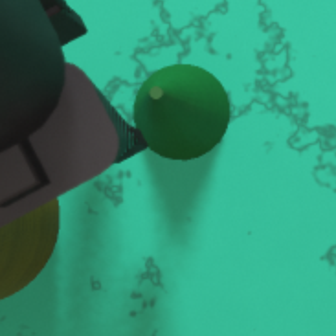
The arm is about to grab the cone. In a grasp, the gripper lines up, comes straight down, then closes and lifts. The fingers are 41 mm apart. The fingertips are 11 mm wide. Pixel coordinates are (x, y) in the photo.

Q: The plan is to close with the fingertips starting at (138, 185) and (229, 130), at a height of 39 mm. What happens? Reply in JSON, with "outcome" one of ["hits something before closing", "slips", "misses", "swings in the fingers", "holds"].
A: {"outcome": "misses"}
